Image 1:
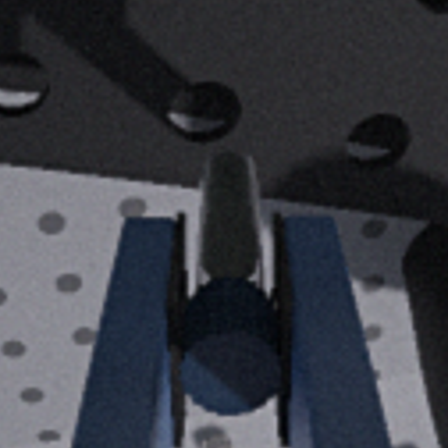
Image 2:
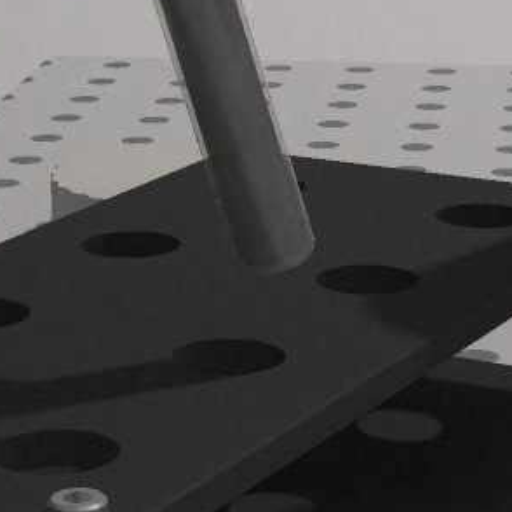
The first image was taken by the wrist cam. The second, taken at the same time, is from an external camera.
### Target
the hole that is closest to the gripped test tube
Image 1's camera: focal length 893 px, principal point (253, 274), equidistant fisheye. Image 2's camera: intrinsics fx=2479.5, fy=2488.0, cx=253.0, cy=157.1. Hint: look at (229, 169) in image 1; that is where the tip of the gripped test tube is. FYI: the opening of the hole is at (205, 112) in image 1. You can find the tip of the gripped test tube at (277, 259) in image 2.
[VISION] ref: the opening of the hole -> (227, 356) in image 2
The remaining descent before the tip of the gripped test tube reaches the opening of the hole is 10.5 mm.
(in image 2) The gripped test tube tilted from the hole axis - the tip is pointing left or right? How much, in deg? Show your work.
Tip at (277, 259)
20 mm back along its center line: (224, 87)
If it were straight, that would be at (276, 75)
The difference has a component of 51.8 px left
At about 9.52 px/mm, that's 51.8 / 9.52 = 5.4 mm
Its rear end leans asin(5.4 / 20) = 16° that way, so its tip points right
So: Right, 16°
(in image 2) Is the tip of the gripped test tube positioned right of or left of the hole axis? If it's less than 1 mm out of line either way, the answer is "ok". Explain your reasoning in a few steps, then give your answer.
Tip at (277, 259), hole at (227, 356)
Gap along the axis ≈ 10.5 mm
Pushed straight in, it lands at (277, 352)
Its miss has a component of 50.1 px right
Scale that way ≈ 9.26 px/mm
Offset = 50.1 / 9.26 = 5.4 mm
So: Right
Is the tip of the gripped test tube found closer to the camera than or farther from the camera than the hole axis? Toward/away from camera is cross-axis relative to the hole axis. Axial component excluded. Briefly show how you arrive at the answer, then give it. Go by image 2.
Image 2: tip at (277, 259), hole at (227, 356)
Image 1: tip at (229, 169), hole at (205, 112)
Let g be the gap along the axis, d the offset away from image 2's camera, and s the offset to the right in image 2
s ≈ 5.4 mm
In image 2 it looks 10.3 mm out along the axis: 0.95 g + 0.31 d = 10.3
In image 1 it looks 1.4 mm across the axis (right is positive): 1.0 d + 0.03 s = 1.4
Solving: g = 10.4 mm, d = 1.2 mm
So: Farther
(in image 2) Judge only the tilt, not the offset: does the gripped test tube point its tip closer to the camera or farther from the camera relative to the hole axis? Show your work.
If it were straight, the gripped test tube would be seen about 74° from end-on
It's seen about 69° from end-on
Its rear end leans 74 - 69 = 5° closer to the camera, so its tip points farther from the camera
So: Farther
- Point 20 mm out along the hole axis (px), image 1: (223, 180)
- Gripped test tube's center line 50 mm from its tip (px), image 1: (230, 328)
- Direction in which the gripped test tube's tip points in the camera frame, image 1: [-0.03, -0.47, 0.88]
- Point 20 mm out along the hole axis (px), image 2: (225, 175)
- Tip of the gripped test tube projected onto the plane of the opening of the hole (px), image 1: (219, 135)
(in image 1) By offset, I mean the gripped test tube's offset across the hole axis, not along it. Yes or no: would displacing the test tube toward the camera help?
Yes
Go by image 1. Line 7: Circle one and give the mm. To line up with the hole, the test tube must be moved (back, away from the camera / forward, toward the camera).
Forward, toward the camera, 5.4 mm
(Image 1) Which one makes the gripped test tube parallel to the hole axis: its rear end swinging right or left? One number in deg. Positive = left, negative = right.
-6
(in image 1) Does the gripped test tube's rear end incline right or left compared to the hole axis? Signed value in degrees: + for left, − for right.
6
